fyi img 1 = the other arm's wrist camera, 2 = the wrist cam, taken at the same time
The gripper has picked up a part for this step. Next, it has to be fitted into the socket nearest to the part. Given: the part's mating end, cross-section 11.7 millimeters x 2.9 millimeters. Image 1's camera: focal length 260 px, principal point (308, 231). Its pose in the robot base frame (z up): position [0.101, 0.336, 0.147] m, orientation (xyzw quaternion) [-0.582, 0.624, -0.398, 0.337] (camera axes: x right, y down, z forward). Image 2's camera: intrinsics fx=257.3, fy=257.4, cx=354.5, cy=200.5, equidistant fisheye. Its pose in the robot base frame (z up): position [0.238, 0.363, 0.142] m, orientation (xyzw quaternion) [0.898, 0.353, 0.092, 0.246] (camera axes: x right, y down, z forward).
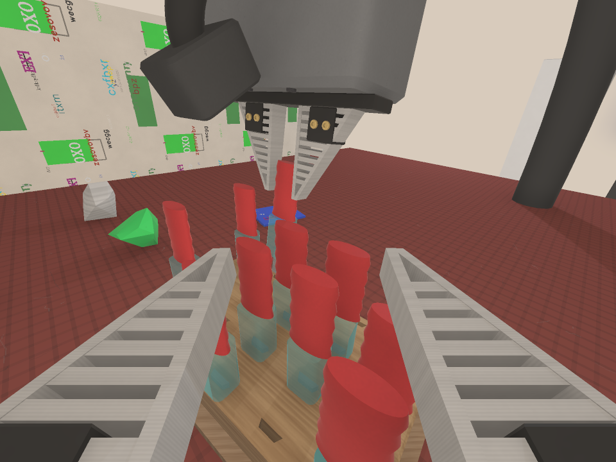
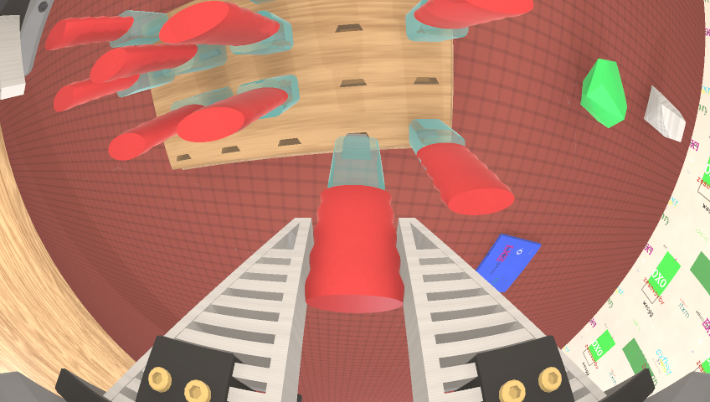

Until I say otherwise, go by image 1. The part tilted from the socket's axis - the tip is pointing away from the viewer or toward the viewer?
Toward
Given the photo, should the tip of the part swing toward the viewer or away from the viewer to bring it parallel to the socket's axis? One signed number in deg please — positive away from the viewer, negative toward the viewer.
5
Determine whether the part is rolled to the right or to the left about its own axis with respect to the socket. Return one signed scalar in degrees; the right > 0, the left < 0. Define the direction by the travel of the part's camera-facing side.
-6
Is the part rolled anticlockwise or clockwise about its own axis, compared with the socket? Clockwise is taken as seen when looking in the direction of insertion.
Clockwise
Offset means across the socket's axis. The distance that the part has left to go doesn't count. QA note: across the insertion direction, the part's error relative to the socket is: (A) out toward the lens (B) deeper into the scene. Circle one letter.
A
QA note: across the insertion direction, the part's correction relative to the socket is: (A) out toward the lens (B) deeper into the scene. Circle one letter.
B
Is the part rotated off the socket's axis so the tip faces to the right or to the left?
Left
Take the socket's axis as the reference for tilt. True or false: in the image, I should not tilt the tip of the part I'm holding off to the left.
True
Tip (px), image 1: (277, 272)
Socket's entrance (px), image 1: (278, 278)
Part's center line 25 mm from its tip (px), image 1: (280, 242)
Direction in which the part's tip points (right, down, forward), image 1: [-0.14, 0.92, 0.36]
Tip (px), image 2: (356, 136)
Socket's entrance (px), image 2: (357, 136)
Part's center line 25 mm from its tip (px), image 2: (356, 164)
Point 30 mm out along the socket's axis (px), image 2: (357, 158)
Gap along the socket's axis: 6.4 mm
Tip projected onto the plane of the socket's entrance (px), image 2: (356, 132)
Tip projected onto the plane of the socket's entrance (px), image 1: (277, 279)
